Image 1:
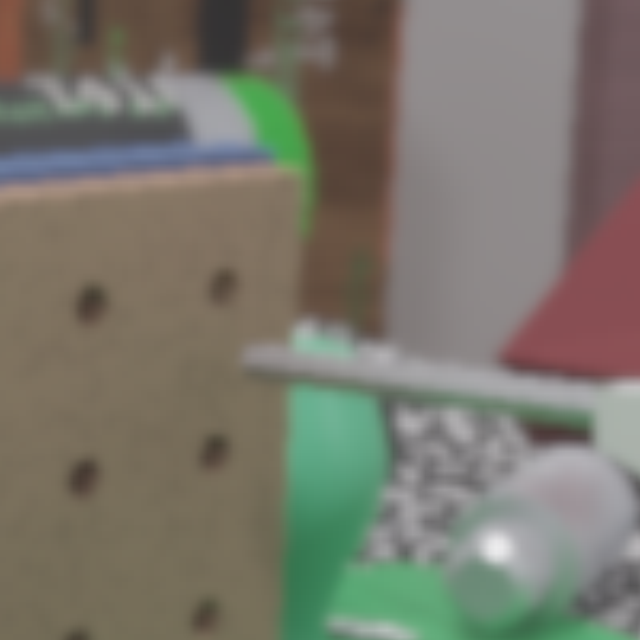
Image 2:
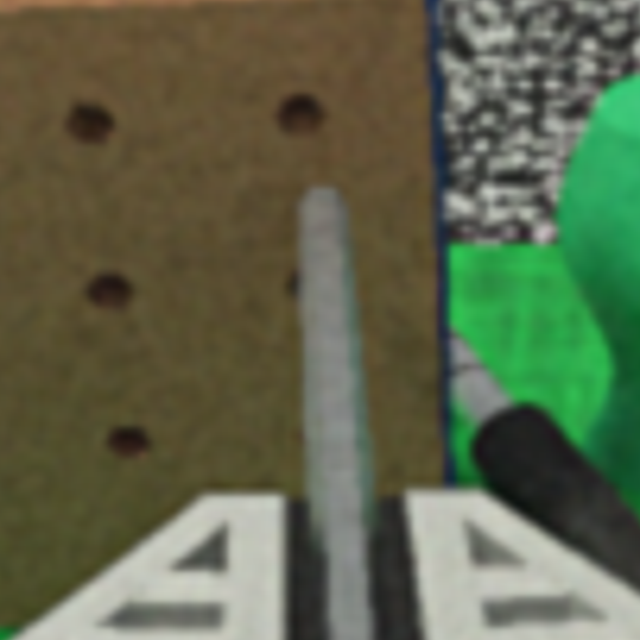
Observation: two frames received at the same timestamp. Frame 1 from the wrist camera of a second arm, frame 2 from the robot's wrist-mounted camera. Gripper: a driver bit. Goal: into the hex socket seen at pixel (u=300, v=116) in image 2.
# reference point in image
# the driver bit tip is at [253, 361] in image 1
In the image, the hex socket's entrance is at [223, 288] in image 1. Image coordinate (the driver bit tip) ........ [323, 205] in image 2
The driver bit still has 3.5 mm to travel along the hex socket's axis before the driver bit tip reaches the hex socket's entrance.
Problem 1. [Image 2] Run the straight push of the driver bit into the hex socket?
Not yet. Swing the driver bit's tail end 4.8 deg further from the camera, pivoting on its leading end. Turn it 3.6 deg anticlockwise, as seen from its tail end. Shift the driver bit 2 mm to the left and 8 mm nearer to the camera. Then slide it straight in.
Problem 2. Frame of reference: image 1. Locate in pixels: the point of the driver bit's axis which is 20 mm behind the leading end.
[392, 380]
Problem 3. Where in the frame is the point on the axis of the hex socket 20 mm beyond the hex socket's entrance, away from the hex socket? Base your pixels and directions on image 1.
[360, 319]
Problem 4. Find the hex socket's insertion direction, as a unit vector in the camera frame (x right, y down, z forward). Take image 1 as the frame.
[-0.75, -0.13, 0.65]
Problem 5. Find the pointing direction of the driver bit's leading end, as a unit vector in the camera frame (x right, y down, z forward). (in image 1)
[-0.76, -0.04, 0.65]
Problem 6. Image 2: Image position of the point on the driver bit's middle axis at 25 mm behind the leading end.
[331, 333]
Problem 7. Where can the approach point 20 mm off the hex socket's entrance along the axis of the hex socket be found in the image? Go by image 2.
[302, 222]
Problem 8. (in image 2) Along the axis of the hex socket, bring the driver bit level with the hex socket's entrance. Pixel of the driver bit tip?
[322, 187]
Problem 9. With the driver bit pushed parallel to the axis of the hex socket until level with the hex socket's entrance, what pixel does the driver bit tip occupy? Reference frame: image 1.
[230, 356]
